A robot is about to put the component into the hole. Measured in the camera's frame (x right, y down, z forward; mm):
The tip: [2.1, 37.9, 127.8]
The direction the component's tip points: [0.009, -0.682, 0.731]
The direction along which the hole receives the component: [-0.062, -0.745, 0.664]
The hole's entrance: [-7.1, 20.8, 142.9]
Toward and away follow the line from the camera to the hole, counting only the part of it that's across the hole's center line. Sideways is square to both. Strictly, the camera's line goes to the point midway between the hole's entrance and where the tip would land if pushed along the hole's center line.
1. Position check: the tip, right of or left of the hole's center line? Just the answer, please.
Right

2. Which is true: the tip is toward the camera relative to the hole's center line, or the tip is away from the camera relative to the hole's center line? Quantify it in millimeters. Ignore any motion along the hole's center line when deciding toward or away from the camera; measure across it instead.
Away, 0.2 mm

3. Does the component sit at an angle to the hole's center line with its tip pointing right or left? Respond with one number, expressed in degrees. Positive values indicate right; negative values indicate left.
4

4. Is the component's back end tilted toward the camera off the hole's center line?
Yes
